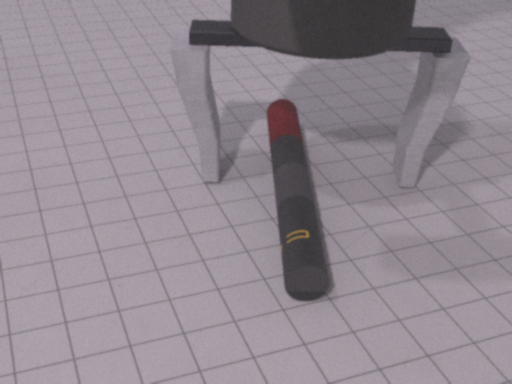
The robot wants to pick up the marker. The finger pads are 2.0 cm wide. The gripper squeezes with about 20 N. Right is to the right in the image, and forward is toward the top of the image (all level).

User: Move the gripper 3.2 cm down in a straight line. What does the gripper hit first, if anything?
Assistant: The table
